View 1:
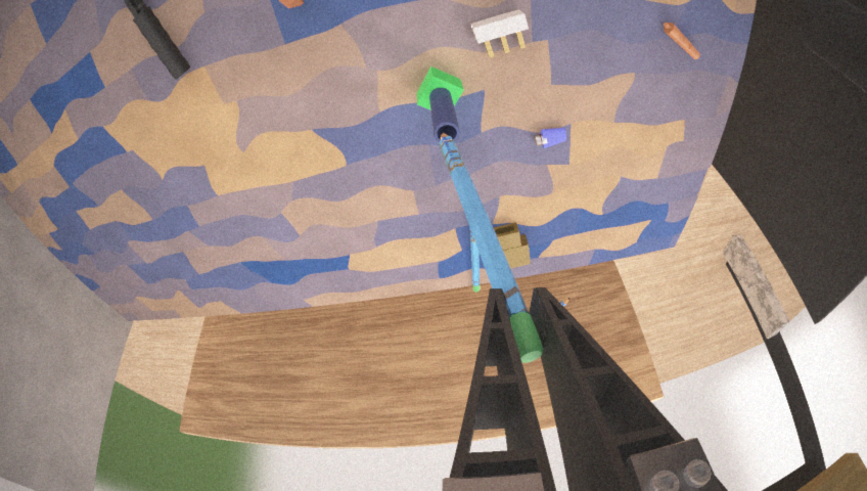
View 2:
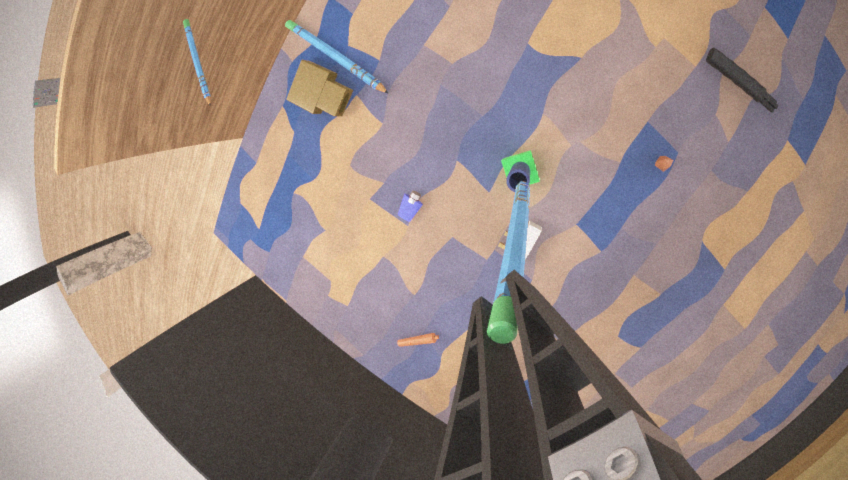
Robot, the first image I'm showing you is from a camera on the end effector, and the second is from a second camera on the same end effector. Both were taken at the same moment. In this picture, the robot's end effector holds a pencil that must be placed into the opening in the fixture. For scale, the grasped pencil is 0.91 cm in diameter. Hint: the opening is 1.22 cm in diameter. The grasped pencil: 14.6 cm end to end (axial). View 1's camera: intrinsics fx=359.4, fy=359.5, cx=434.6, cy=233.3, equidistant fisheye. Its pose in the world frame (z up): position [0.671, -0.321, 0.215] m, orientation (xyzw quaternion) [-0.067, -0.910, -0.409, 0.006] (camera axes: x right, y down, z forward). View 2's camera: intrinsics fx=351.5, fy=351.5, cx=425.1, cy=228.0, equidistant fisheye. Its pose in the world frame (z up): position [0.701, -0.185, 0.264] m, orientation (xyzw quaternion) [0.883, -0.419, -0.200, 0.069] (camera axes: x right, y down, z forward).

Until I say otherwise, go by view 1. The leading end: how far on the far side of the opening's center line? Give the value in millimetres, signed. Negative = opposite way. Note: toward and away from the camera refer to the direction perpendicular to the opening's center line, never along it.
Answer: -3.1

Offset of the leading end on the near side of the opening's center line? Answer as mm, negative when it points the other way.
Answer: 3.1

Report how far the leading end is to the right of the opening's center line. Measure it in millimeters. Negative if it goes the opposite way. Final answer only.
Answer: -2.5

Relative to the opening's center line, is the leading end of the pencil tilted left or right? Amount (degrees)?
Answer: Left, 7 degrees

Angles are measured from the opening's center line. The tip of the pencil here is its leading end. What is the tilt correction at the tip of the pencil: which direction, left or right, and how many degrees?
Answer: Right, 7°

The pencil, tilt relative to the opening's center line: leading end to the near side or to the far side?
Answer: Far side

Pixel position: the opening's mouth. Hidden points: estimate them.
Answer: (446, 133)

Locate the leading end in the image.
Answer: (442, 133)

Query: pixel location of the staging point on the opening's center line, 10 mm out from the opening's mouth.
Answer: (448, 142)

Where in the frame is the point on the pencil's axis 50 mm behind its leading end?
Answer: (461, 178)

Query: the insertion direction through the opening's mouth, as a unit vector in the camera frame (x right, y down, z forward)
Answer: [-0.07, -0.74, 0.67]

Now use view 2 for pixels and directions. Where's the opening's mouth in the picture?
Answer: (518, 181)

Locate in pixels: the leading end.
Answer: (523, 182)

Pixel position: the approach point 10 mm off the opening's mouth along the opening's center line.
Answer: (517, 183)

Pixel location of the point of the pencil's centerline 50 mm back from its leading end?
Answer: (520, 210)

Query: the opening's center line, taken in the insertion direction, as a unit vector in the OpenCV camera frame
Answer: [0.29, -0.29, 0.91]

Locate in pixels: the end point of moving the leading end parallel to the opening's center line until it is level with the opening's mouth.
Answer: (523, 181)

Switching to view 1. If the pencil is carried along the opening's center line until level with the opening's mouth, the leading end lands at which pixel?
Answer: (442, 129)
